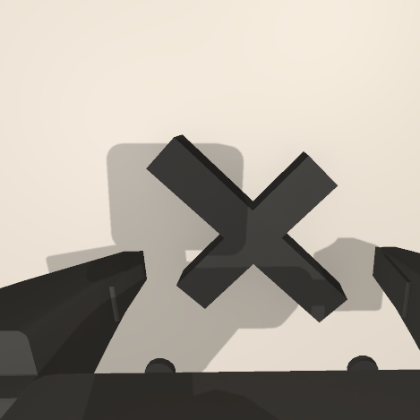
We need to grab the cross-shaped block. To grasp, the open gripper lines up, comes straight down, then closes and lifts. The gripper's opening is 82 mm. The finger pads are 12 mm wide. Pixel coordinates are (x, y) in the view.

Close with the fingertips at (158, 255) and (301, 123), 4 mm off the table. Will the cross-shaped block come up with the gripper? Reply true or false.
true
